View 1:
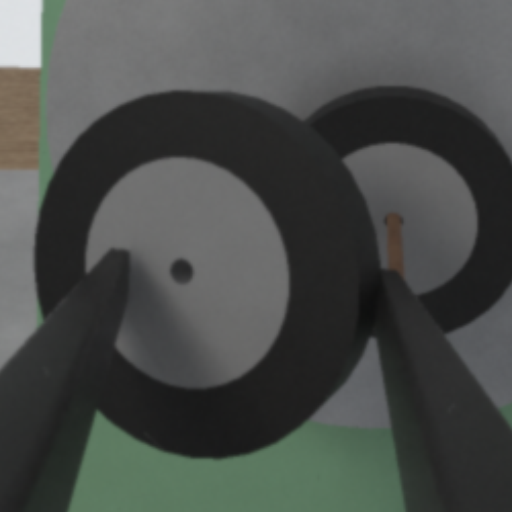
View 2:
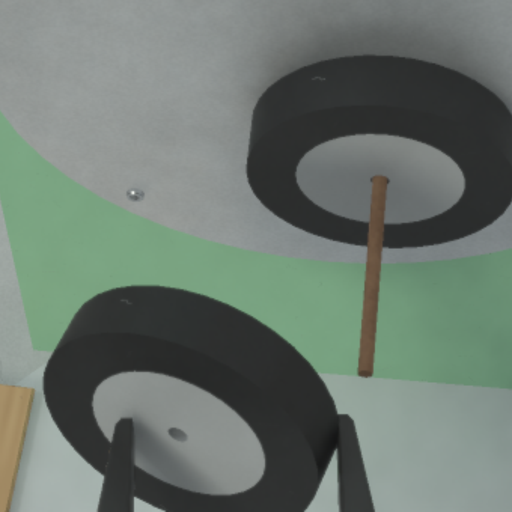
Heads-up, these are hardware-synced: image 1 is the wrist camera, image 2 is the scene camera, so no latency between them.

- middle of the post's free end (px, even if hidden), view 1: (398, 310)
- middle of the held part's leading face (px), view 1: (216, 258)
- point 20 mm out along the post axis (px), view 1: (401, 367)
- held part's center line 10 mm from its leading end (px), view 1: (189, 268)
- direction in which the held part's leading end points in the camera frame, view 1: [0.46, 0.05, 0.89]
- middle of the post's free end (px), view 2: (365, 374)
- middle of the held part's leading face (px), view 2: (203, 384)
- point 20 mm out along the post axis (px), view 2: (358, 468)
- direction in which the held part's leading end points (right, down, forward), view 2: [0.38, -0.68, 0.63]
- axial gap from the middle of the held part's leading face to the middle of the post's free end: 10 mm
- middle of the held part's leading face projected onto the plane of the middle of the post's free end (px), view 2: (209, 339)
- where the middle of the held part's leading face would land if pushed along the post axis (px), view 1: (225, 237)
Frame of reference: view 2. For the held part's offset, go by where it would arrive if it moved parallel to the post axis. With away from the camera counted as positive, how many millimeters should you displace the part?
8 mm
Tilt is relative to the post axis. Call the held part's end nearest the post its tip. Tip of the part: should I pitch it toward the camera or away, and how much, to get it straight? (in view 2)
Toward, 10.0°
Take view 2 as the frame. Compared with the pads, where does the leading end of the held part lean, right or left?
right
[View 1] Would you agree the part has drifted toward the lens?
Yes
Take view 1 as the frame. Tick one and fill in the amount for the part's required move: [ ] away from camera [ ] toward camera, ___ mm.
Away from camera, 6 mm
